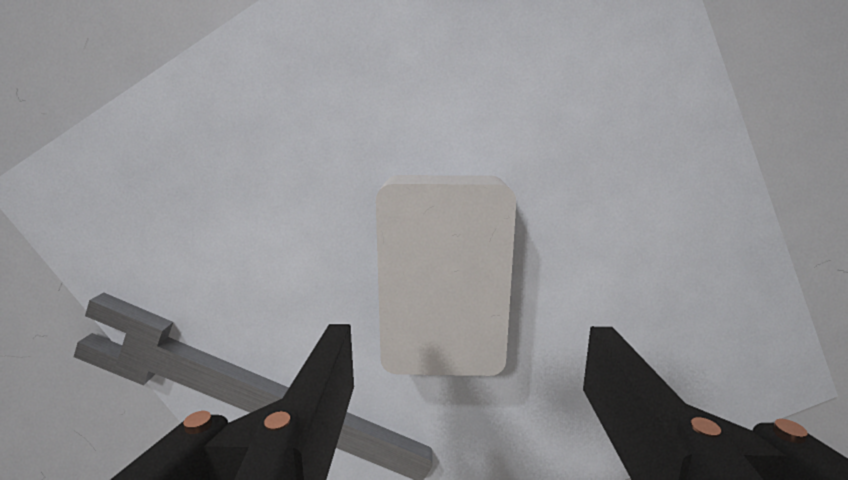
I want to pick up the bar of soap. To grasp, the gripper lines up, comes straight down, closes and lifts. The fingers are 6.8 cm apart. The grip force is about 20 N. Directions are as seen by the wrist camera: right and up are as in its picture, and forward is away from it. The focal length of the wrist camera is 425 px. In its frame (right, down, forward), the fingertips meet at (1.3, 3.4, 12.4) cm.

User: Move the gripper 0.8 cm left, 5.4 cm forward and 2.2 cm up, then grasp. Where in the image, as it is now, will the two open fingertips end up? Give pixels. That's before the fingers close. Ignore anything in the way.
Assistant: (355, 268) and (518, 269)

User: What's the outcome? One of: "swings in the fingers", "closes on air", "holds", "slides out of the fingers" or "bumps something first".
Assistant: closes on air

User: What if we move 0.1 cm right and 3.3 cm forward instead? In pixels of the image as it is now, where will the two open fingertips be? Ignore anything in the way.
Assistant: (370, 332) and (556, 334)

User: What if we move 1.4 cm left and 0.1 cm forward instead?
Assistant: (306, 355) and (537, 358)

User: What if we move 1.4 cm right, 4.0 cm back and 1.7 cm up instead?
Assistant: (389, 324) and (736, 327)
